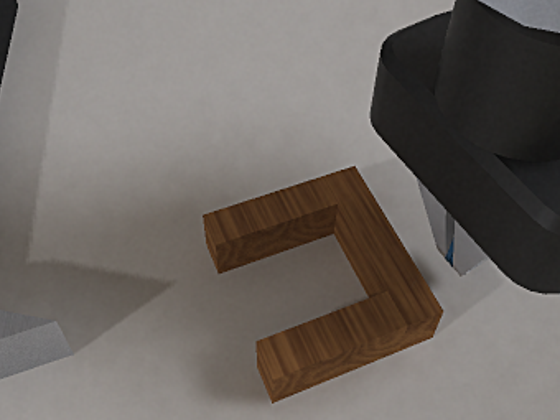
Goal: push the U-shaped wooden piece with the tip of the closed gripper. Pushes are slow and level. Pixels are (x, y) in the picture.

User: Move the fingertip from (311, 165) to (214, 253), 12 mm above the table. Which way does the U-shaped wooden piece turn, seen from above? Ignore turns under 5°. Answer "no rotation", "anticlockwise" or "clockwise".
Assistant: anticlockwise
